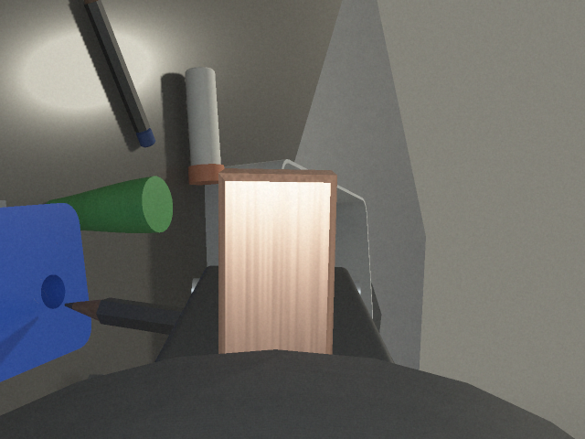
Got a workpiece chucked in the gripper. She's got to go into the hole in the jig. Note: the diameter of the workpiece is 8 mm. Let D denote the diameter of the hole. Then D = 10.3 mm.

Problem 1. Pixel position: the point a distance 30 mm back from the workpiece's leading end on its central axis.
(150, 317)
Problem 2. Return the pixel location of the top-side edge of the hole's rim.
(53, 274)
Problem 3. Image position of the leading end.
(65, 304)
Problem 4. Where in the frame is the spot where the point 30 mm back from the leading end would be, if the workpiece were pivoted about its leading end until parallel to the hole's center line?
(152, 301)
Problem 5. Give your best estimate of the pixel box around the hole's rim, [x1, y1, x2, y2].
[40, 274, 65, 308]
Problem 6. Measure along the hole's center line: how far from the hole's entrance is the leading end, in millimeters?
4.4 mm
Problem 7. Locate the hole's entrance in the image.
(53, 291)
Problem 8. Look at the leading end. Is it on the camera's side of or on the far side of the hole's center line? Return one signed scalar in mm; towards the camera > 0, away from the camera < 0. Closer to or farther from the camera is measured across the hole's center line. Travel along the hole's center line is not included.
0.1
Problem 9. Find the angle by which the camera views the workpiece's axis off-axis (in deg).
49.8°
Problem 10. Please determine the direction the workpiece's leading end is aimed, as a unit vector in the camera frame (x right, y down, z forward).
[-0.94, -0.07, 0.35]
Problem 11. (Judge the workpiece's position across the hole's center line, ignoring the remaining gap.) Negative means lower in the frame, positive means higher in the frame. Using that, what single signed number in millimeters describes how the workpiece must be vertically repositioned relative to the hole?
+4.0 mm
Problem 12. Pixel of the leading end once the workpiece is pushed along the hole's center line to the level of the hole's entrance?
(53, 305)
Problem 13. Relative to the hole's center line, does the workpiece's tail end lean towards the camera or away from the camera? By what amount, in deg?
Towards, 0.8°
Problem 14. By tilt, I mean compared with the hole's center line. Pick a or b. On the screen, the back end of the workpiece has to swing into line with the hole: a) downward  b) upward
b
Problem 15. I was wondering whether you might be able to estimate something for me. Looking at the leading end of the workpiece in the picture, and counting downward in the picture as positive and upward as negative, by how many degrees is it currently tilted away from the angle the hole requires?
-8.7°
